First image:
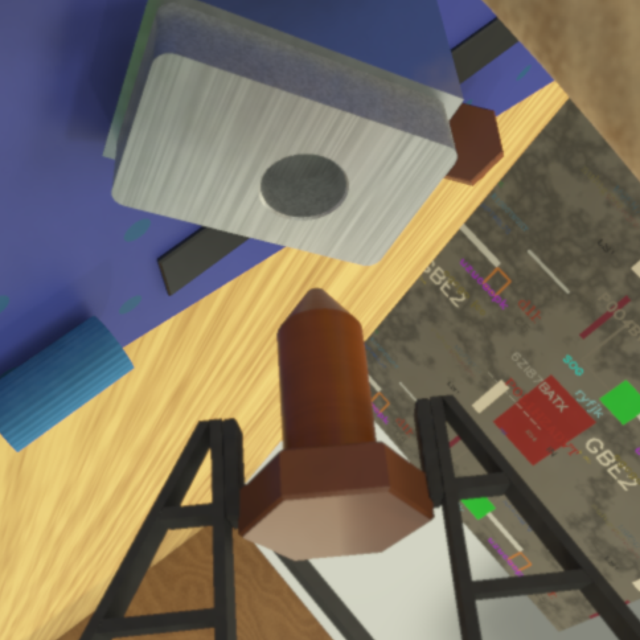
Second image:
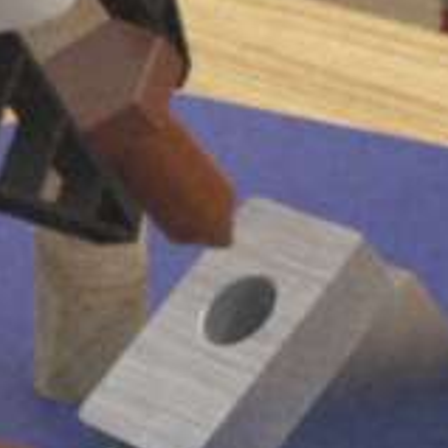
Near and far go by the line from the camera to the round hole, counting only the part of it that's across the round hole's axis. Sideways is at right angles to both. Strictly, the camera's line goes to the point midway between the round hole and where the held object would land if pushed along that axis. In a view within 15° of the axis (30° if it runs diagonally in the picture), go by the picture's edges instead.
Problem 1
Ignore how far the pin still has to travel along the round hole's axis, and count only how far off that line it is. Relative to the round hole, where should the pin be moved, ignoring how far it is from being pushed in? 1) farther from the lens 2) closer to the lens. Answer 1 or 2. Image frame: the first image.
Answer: 2
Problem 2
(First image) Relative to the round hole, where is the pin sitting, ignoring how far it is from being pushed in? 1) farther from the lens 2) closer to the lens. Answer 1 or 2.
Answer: 1
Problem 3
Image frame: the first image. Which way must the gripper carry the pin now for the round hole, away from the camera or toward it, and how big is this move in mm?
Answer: Toward the camera, 8 mm.
